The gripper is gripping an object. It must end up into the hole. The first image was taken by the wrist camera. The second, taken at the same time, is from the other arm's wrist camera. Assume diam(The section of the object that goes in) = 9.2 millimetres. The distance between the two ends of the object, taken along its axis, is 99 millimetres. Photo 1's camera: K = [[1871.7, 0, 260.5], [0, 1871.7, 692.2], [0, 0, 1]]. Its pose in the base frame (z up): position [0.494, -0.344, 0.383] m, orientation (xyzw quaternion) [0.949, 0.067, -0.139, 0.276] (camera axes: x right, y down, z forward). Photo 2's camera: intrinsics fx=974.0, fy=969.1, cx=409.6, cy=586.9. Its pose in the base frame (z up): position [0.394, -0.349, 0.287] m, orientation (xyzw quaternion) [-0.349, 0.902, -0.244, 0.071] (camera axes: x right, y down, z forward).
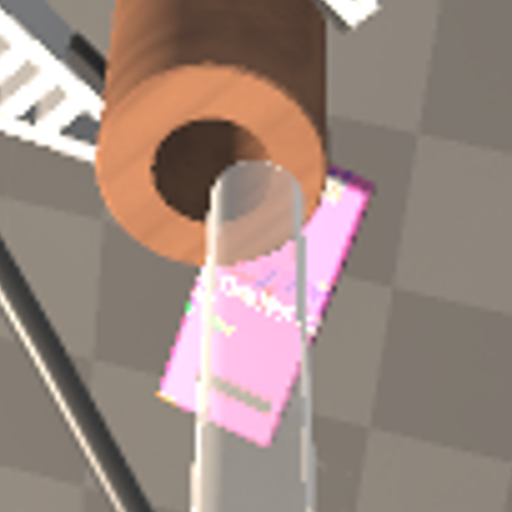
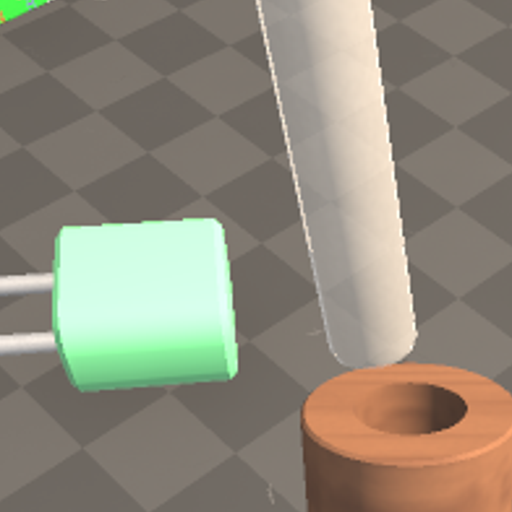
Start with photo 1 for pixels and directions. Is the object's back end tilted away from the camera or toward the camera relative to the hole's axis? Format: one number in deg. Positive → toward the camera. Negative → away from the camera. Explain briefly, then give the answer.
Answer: If it were straight, the object would be seen about 34° from end-on
It's seen about 23° from end-on
Its back end leans 34 - 23 = 11° toward the camera, so its tip points away from the camera
=> 11

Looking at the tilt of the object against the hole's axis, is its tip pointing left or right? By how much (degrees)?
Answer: 0 degrees

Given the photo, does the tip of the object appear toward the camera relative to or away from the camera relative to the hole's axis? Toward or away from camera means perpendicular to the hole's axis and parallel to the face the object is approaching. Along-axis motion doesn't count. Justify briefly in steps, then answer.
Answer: Photo 1: tip at (256, 200), hole at (212, 171)
Photo 2: tip at (374, 347), hole at (410, 407)
Let g be the gap along the axis, d the offset away from photo 1's camera, and s the offset to the right in photo 1
s ≈ 4.6 mm
In photo 1 it looks 2.5 mm out along the axis: 0.55 g + 0.84 d - 0.02 s = 2.5
In photo 2 it looks 6.2 mm out along the axis: 0.89 g + 0.33 d + 0.31 s = 6.2
Solving: g = 5.6 mm, d = -0.6 mm
=> Toward
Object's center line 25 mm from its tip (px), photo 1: (255, 316)
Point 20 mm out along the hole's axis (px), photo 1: (206, 293)
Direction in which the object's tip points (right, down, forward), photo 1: [0.00, -0.62, 0.79]
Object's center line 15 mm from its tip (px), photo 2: (349, 208)
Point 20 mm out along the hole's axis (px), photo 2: (410, 214)
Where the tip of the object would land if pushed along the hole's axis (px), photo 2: (375, 396)
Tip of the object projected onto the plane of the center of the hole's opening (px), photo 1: (257, 168)

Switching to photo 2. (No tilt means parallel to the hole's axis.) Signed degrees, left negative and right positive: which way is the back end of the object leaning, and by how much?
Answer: -7°

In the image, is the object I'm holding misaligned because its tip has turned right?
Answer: Yes
